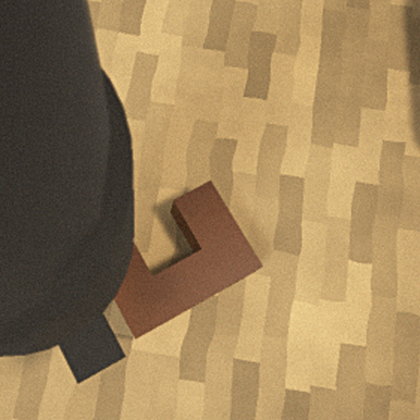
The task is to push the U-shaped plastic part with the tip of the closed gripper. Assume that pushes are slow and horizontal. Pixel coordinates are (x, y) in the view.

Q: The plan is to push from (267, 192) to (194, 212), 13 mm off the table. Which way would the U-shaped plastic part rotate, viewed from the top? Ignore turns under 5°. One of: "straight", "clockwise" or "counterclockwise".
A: counterclockwise

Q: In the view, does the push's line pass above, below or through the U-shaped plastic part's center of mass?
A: Above it

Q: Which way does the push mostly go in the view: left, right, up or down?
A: left
